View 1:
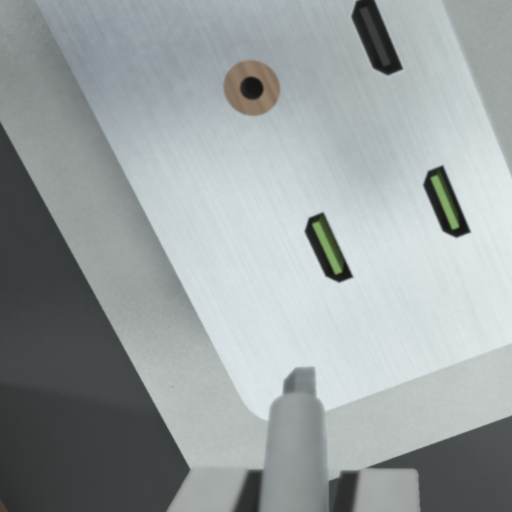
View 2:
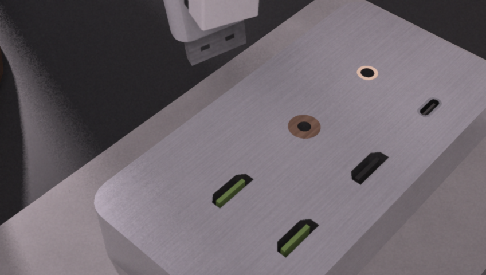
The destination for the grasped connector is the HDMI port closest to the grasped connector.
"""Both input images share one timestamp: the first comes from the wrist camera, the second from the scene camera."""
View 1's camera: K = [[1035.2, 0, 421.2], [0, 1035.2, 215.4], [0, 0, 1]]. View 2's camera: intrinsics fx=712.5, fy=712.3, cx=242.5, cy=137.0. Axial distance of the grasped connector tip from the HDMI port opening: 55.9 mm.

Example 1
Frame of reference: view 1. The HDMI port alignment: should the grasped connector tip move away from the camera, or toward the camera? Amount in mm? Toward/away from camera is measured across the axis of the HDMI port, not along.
3.2 mm toward

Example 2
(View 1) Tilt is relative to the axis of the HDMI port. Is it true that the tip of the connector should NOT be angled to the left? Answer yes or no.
yes

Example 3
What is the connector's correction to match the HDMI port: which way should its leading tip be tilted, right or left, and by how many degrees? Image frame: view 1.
Right, 6 degrees

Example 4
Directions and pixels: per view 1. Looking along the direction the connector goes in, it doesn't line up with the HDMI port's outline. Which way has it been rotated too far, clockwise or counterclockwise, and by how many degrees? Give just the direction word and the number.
clockwise 22

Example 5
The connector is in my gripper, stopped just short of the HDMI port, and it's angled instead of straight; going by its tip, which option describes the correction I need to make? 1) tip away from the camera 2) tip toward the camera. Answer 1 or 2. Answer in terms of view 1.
1
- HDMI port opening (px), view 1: (326, 249)
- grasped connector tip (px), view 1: (301, 407)
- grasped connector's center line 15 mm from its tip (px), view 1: (298, 475)
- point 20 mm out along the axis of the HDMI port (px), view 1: (316, 288)
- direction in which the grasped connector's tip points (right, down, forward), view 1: [-0.08, -0.43, 0.90]
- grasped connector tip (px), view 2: (215, 48)
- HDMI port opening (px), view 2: (230, 189)
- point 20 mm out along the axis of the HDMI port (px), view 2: (229, 143)
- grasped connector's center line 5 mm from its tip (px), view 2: (213, 33)
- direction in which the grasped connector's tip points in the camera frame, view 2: [0.08, 0.58, 0.81]
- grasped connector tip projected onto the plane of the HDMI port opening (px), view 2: (221, 196)
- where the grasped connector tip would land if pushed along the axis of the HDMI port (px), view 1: (334, 267)
